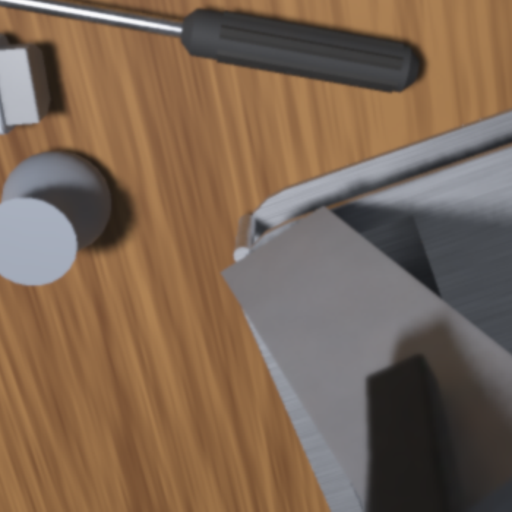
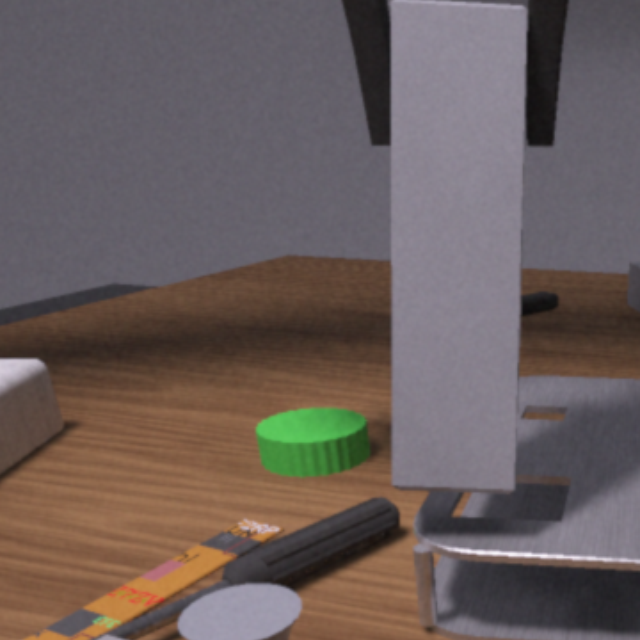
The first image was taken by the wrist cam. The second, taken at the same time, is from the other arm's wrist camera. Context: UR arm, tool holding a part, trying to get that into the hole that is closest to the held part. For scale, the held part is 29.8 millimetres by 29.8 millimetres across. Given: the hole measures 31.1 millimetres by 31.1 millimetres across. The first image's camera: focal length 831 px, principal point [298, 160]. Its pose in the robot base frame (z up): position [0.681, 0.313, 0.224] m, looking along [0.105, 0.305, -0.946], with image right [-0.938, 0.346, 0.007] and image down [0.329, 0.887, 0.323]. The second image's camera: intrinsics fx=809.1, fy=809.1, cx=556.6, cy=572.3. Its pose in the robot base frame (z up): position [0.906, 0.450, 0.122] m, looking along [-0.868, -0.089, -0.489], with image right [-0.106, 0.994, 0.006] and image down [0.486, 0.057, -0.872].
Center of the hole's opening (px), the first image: [374, 285]
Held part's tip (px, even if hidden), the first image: [299, 284]
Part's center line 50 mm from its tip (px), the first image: [375, 373]
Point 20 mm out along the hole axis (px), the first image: [382, 324]
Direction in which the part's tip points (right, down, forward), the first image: [-0.29, -0.21, 0.93]
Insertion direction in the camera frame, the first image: [-0.01, -0.32, 0.95]
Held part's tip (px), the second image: [458, 486]
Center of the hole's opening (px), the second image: [512, 495]
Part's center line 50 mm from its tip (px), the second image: [461, 287]
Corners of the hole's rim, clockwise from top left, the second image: [470, 472], [572, 477], [561, 521], [447, 515]
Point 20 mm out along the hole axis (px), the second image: [511, 428]
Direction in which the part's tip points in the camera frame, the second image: [-0.04, 0.98, 0.20]
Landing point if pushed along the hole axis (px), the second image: [460, 518]
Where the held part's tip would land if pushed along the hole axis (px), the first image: [299, 268]
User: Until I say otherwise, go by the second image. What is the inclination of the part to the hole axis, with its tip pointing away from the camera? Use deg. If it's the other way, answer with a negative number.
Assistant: -18
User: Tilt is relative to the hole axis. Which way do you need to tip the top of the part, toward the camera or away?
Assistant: toward
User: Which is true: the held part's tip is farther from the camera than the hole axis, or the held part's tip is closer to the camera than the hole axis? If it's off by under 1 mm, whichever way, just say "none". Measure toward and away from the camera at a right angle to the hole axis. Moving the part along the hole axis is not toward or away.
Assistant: Closer
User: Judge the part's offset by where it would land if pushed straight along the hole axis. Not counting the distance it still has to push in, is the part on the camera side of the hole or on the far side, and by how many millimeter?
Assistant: On the camera side, 14.1 mm.
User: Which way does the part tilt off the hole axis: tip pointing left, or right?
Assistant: Left
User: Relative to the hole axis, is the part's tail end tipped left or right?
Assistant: Right
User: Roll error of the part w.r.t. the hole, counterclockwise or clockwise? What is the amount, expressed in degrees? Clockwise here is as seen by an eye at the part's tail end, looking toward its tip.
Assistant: Counterclockwise, 8°
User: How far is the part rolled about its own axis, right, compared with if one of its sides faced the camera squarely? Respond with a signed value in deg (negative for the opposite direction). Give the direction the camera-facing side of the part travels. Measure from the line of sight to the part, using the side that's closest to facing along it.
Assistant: -5
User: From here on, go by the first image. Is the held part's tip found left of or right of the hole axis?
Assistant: Left
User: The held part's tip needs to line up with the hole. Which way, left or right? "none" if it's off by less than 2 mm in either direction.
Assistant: Right
